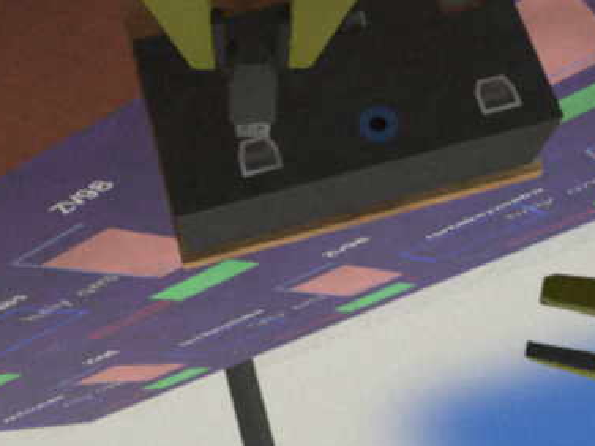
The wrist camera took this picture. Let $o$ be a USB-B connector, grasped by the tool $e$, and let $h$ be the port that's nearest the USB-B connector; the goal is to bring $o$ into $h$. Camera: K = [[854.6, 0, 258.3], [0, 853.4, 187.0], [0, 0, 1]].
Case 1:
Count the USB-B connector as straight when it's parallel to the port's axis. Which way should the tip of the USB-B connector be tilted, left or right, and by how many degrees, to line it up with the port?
Right, 2 degrees
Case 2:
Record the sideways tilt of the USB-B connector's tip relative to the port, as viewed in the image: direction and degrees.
Left, 2°
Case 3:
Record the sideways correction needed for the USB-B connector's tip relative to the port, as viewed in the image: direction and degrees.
Right, 2°
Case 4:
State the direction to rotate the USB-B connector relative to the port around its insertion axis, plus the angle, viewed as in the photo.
counterclockwise, 14°
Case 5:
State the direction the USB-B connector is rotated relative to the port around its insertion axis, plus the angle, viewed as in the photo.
clockwise, 14°
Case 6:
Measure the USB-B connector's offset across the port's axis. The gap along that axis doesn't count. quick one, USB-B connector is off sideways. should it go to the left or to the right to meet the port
to the right
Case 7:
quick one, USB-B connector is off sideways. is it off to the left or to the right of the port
to the left
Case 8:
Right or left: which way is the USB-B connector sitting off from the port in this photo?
left
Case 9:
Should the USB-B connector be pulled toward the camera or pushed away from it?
pulled
